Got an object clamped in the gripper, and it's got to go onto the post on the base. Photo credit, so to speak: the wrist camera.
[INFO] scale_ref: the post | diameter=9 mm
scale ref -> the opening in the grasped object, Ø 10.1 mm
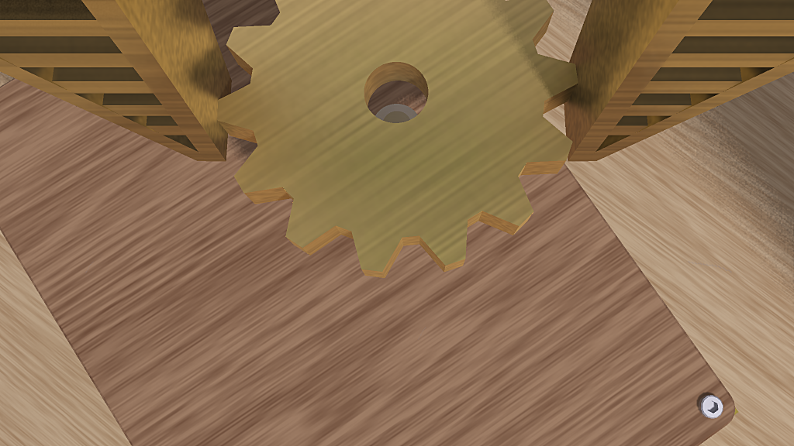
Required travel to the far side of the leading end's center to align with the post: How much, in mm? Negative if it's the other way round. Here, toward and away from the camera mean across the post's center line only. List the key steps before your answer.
Leading end at [397, 109], post at [397, 124]
Gap along the axis ≈ 8.9 mm
Pushed straight on, it lands at [396, 123]
Its miss has a component of 1.2 px to the far side
Scale that way ≈ 5.44 px/mm
Offset = 1.2 / 5.44 = 0.2 mm
Answer: -0.2

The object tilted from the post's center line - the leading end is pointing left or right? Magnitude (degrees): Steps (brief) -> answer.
Leading end at [397, 109]
10 mm back along its center line: [395, 88]
If it were straight, that would be at [398, 90]
The difference has a component of 3.3 px left
At about 6.48 px/mm, that's 3.3 / 6.48 = 0.5 mm
Its top leans asin(0.5 / 10) = 3° that way, so its leading end points right
Answer: 3 deg right

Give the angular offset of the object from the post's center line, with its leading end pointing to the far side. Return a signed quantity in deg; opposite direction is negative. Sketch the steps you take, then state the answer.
If it were straight, the object would be seen about 17° from end-on
It's seen about 19° from end-on
Its top leans 19 - 17 = 2° to the far side, so its leading end points to the near side
Answer: -2

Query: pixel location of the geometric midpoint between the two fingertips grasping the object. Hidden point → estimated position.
[396, 120]

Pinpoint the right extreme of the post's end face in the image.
[411, 125]

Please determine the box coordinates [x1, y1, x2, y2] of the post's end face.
[382, 111, 411, 138]

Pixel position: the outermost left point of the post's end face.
[382, 124]

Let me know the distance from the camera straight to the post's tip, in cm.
14.1 cm

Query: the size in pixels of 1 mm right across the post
5.6
